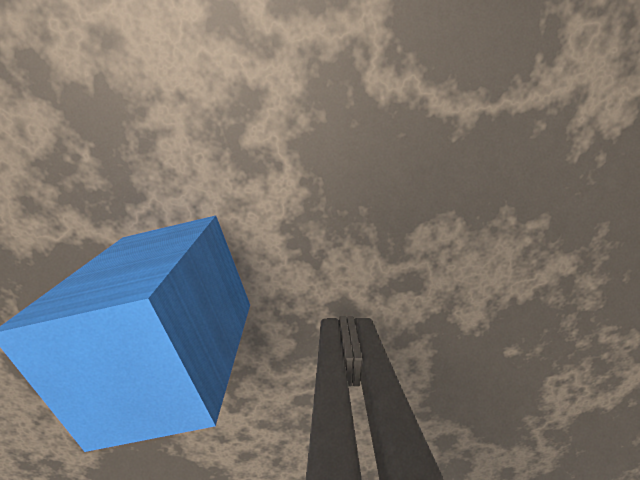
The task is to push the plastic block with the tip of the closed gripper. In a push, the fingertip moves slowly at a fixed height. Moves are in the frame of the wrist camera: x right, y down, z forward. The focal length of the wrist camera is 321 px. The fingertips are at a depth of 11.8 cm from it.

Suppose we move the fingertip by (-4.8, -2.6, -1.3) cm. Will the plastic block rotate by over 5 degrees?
Yes

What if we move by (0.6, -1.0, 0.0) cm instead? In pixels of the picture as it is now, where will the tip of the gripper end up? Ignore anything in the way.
(361, 300)

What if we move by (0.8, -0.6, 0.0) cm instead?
(367, 312)
